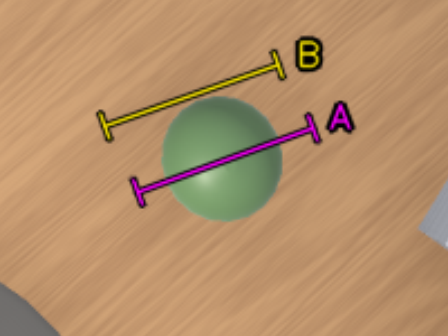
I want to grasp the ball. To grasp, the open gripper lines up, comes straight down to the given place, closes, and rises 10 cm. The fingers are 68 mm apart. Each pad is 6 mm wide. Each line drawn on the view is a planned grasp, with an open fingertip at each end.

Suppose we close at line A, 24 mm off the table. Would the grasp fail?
No
